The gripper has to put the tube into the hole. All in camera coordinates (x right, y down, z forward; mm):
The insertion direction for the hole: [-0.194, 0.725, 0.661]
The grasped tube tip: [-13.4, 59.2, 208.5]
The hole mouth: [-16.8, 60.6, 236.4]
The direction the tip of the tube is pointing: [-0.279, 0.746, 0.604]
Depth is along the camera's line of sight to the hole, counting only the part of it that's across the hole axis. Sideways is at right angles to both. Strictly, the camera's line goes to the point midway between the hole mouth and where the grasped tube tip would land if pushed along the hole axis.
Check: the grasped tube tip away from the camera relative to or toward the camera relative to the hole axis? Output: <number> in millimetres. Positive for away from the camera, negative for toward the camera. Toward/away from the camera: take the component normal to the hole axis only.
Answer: -19.5

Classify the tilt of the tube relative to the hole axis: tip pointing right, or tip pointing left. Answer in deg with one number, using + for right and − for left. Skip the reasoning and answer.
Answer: -4

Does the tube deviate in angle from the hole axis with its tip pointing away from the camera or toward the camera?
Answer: toward
